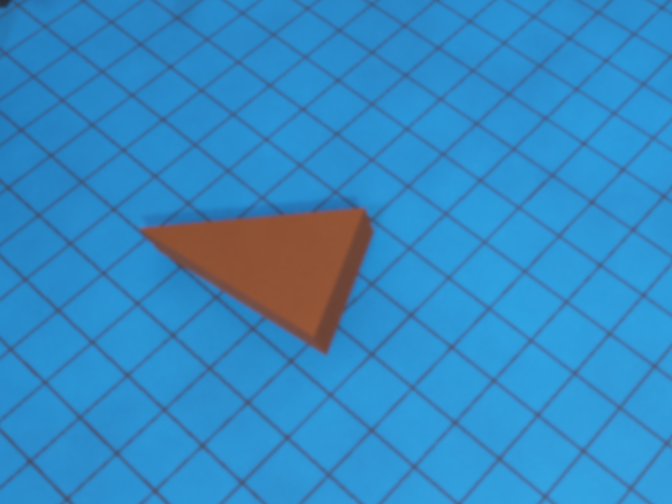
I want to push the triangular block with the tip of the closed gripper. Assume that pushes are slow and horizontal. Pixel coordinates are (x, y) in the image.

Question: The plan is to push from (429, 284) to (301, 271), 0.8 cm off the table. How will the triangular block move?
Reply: It slides along with almost no turn.
